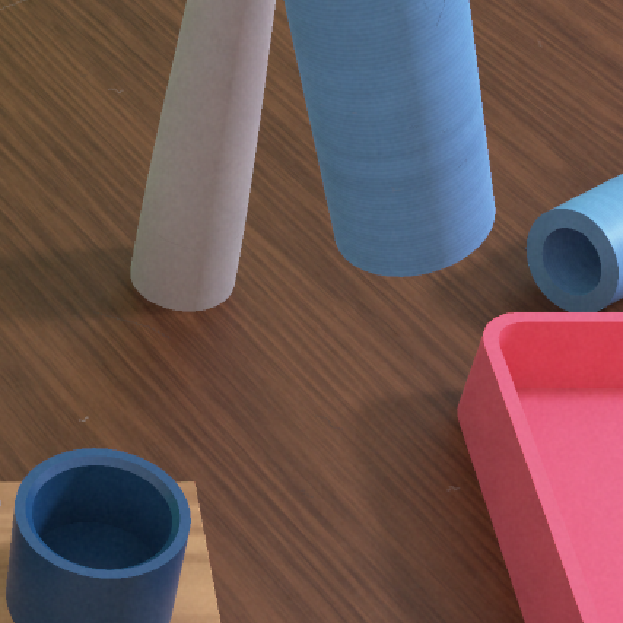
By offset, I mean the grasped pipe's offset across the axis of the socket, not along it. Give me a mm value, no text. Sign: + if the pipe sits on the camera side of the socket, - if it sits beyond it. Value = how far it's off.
-16.1

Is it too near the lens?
No

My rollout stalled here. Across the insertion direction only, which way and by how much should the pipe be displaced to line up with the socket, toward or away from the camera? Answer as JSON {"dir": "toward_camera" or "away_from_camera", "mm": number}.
{"dir": "toward_camera", "mm": 16.1}

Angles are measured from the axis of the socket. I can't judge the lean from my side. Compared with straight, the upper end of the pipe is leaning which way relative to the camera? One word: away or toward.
toward

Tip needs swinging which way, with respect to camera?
Toward the camera.

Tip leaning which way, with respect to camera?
Away from the camera.

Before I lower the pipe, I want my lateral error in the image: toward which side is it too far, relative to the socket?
The right.

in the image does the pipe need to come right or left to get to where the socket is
left

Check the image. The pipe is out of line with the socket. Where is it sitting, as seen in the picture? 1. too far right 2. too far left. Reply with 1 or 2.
1

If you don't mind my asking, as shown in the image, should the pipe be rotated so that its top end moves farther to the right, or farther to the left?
Its top end should move 19° farther to the right.

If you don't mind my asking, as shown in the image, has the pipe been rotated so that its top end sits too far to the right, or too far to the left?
Its top end sits 19° too far to the left.
